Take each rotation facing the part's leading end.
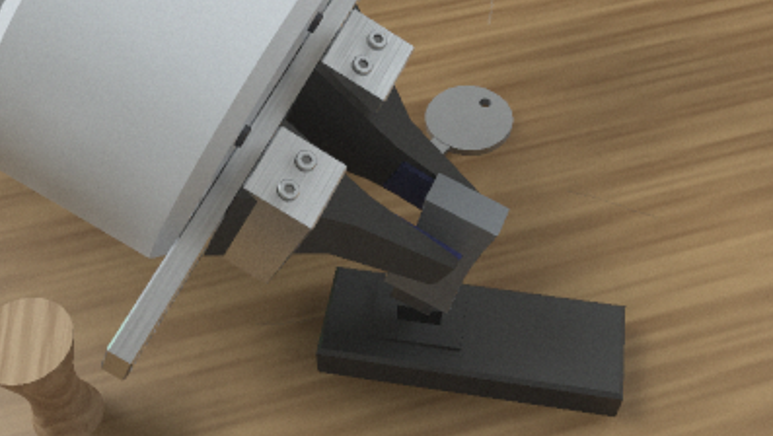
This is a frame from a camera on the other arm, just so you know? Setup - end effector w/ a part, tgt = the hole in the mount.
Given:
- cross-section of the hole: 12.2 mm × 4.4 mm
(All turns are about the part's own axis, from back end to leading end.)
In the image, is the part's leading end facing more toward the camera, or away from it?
away
